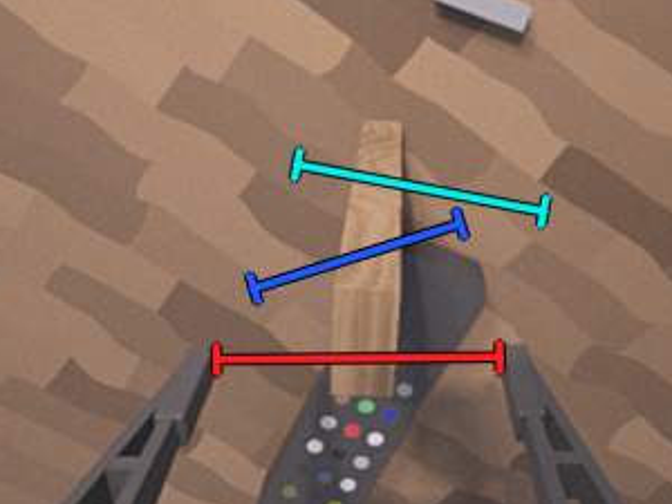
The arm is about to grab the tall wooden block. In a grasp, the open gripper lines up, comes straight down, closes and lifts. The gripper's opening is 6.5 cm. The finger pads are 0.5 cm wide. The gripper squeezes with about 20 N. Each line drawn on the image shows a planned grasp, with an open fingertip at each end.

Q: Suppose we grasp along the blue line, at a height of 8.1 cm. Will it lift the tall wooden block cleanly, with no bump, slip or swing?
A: Yes
